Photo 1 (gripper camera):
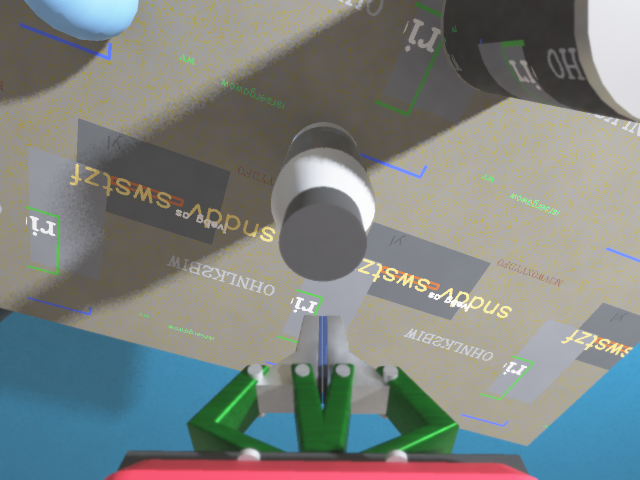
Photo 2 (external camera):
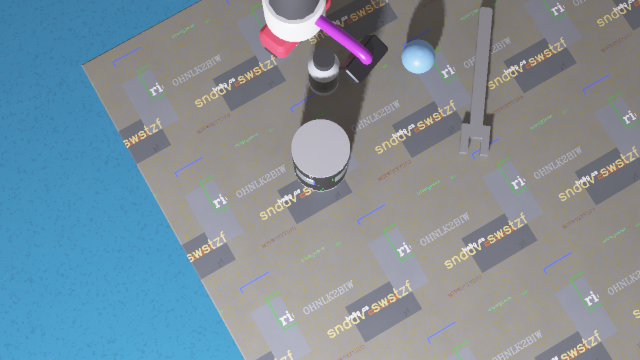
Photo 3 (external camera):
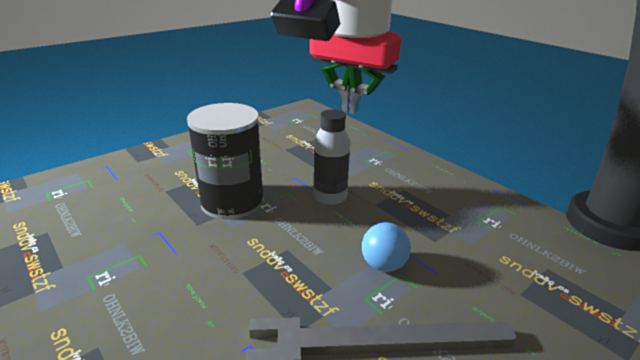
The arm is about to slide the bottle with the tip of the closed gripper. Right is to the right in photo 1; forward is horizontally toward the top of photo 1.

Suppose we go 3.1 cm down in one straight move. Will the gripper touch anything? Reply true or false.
false
